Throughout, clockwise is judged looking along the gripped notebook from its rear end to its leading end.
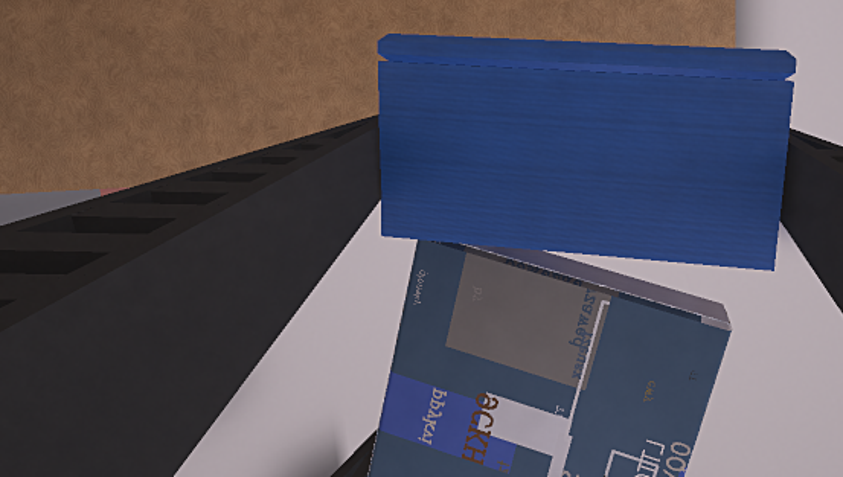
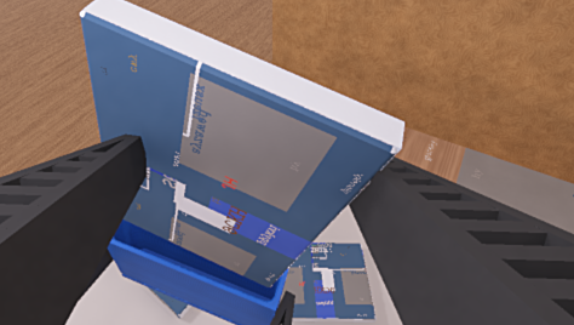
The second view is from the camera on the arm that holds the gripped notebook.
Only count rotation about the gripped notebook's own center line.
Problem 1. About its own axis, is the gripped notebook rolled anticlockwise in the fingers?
no
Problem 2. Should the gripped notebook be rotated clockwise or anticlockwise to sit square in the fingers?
anticlockwise
